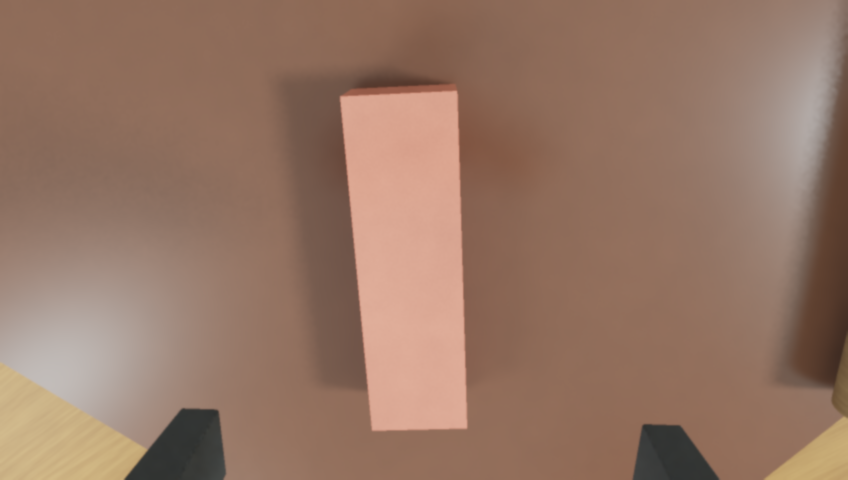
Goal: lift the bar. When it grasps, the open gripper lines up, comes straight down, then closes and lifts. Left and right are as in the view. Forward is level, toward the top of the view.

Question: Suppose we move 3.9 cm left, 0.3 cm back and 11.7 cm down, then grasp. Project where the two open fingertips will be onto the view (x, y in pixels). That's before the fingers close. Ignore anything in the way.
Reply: [230, 262] and [453, 268]

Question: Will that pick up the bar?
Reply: No.

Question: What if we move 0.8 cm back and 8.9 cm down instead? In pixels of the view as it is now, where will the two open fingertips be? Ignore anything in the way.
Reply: [308, 302] and [558, 310]

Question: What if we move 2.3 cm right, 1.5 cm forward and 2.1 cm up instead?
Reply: [294, 454] and [811, 473]

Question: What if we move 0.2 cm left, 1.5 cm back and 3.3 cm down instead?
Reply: [263, 411] and [588, 422]
